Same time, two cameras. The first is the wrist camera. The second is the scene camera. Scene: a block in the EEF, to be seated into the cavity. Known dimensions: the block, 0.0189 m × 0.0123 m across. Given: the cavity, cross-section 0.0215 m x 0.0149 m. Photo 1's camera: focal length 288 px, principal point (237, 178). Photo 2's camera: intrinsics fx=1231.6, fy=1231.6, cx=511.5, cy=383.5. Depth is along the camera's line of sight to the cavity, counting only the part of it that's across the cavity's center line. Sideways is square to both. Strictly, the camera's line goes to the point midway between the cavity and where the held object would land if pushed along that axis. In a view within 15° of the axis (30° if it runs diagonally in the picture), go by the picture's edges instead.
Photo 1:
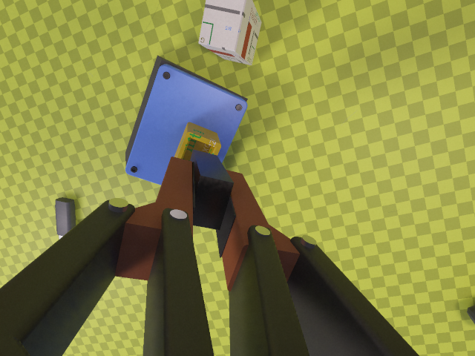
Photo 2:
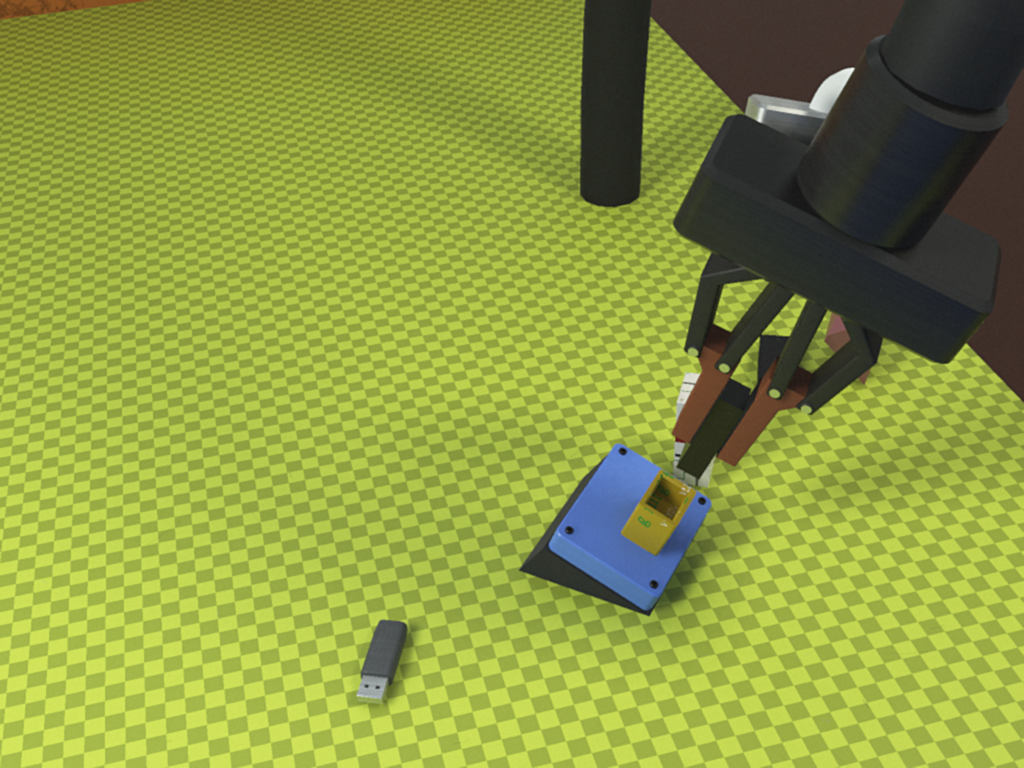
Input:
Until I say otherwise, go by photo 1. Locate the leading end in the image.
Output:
(200, 170)

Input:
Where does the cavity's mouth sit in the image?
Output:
(196, 159)

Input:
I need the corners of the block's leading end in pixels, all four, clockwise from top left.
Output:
(193, 149), (216, 155), (207, 189), (183, 184)

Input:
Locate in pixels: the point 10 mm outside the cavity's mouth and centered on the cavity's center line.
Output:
(196, 165)

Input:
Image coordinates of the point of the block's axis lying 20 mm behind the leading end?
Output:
(203, 181)

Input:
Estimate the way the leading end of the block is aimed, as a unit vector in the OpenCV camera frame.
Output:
[-0.20, -0.29, 0.94]

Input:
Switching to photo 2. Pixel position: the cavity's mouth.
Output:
(668, 497)

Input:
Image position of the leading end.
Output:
(691, 462)

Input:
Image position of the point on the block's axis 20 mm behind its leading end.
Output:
(710, 433)

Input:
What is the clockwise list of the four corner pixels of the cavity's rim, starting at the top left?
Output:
(663, 475), (689, 492), (673, 519), (646, 502)

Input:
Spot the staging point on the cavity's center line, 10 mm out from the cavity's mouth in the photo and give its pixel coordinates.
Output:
(676, 485)

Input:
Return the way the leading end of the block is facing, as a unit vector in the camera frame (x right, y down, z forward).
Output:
[-0.34, 0.71, 0.62]

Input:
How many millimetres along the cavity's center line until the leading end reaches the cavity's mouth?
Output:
25.4 mm

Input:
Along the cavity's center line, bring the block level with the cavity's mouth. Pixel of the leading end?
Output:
(671, 493)

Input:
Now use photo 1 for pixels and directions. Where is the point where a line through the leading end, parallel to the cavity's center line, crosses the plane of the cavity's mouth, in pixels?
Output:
(199, 154)

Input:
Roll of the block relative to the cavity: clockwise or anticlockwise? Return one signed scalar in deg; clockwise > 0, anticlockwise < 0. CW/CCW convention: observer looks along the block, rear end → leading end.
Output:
-7

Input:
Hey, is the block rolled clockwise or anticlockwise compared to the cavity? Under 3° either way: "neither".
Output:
anticlockwise

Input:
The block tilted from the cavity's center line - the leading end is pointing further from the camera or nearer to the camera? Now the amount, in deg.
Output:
6° further

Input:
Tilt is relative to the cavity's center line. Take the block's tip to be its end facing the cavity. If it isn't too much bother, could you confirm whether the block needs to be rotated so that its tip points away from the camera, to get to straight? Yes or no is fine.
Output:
No

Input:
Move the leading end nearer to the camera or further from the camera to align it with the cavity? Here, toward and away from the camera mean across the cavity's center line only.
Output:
further

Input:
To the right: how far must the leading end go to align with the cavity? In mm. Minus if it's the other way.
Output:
-1.8

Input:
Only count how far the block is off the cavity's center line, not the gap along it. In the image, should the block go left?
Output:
Yes

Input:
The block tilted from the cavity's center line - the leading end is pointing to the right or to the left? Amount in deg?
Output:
3° left

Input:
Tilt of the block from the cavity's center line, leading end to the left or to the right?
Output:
left

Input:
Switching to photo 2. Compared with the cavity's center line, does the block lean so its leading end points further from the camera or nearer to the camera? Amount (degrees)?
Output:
7° nearer

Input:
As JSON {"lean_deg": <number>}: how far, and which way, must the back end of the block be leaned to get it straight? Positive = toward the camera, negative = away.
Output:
{"lean_deg": 7}
